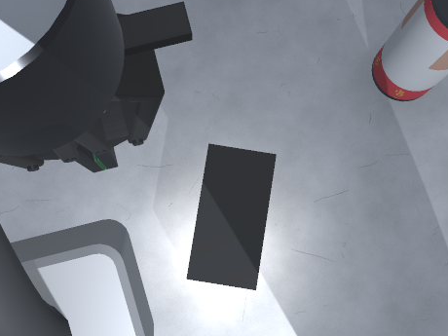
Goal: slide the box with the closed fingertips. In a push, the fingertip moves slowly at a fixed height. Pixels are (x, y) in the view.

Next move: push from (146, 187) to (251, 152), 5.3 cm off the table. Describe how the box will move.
It slides, and turns clockwise by about 40° (seen from above).
